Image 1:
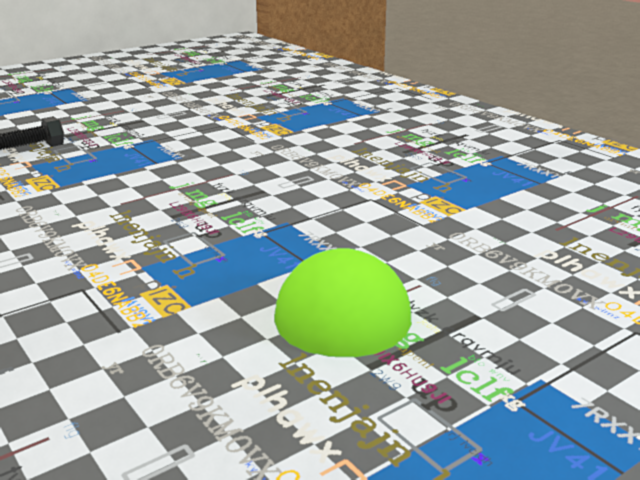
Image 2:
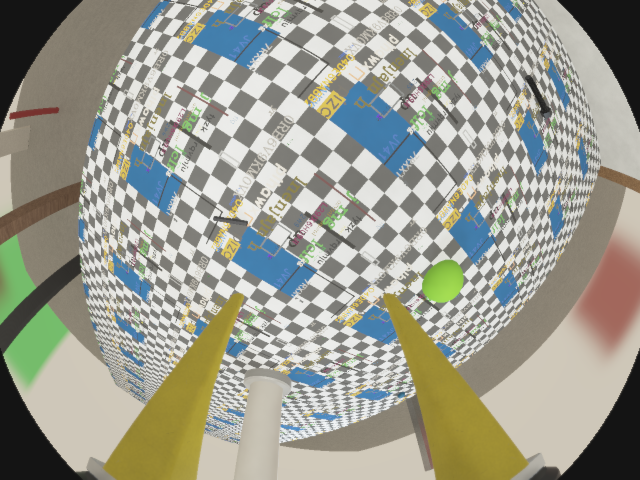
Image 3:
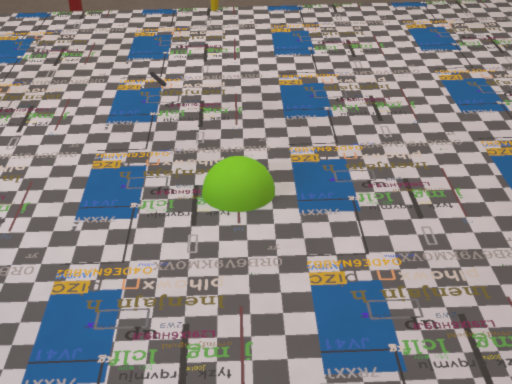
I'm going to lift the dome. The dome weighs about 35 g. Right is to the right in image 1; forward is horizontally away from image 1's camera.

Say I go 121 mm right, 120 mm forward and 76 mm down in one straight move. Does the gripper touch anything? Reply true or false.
false
